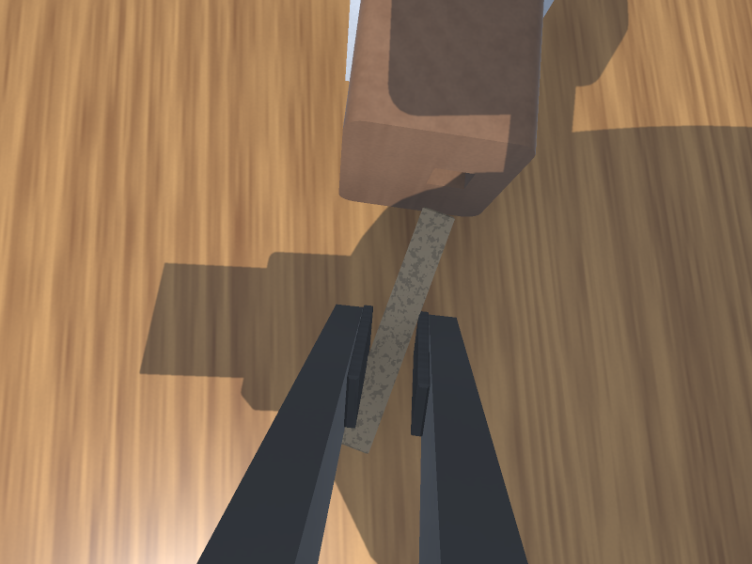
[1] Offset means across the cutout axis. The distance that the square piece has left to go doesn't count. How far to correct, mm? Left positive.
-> -2 mm
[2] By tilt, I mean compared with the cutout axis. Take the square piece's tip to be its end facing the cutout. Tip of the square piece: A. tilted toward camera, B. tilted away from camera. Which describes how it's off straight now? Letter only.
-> A
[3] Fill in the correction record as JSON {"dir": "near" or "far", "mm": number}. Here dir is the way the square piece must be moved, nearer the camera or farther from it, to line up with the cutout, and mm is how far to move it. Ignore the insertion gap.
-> {"dir": "near", "mm": 9}
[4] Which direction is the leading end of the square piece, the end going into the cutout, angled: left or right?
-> right
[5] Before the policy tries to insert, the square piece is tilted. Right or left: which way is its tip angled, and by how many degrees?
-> Right, 15 degrees
